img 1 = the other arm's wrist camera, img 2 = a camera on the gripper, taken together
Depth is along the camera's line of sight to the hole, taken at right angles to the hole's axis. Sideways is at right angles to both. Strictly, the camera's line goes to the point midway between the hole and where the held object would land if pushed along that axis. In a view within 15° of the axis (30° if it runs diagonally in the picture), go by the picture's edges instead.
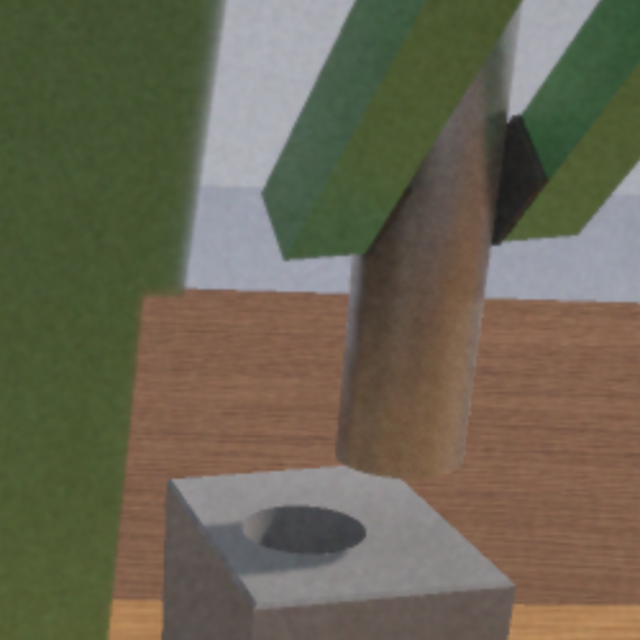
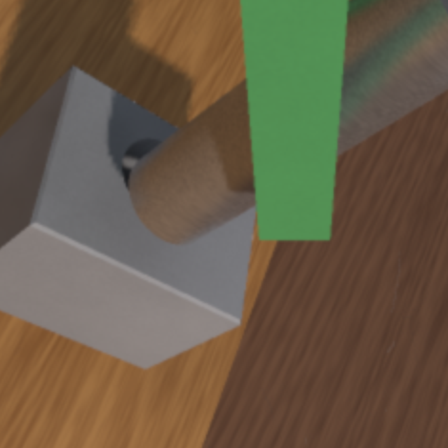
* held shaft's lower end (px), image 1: (398, 456)
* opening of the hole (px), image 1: (303, 529)
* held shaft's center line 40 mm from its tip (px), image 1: (427, 191)
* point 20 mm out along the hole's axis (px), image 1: (313, 409)
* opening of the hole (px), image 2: (161, 180)
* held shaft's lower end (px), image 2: (170, 199)
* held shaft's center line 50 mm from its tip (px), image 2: (347, 79)
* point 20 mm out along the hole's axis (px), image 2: (216, 141)
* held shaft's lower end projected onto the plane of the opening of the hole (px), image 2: (136, 222)
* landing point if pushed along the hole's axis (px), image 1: (390, 532)
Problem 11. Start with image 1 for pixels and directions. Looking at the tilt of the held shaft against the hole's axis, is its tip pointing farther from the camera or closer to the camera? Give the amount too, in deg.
0°
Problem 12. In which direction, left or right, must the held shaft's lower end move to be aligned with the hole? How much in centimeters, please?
left, 1.36 cm
